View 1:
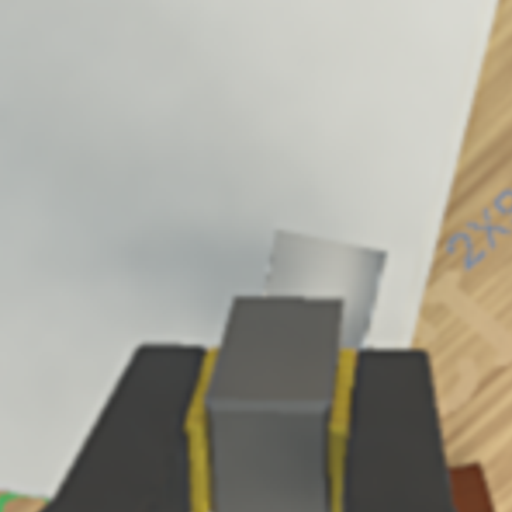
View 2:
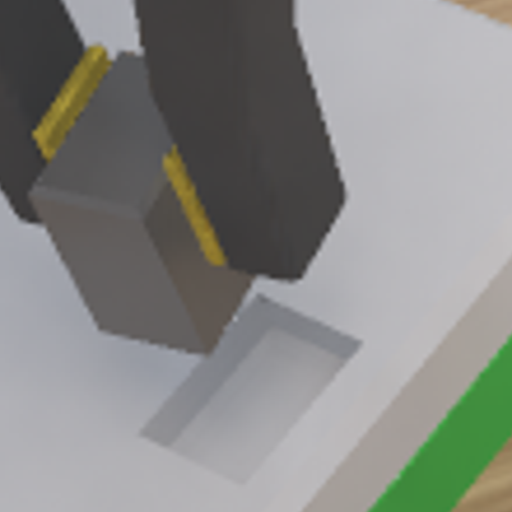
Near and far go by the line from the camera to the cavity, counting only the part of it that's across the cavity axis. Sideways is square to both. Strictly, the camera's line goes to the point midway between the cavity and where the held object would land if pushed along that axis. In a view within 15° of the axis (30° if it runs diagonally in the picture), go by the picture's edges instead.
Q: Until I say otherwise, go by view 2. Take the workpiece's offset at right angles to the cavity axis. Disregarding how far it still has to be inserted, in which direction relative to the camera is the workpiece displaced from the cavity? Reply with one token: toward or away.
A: away
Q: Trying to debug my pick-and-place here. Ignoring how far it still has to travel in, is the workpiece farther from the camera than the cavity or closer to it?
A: Farther
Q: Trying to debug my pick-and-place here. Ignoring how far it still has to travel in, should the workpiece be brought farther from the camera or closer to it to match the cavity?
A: Closer
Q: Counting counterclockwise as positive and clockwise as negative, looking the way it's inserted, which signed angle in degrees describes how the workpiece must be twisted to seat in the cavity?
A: -12°
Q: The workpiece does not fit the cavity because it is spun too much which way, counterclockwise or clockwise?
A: counterclockwise
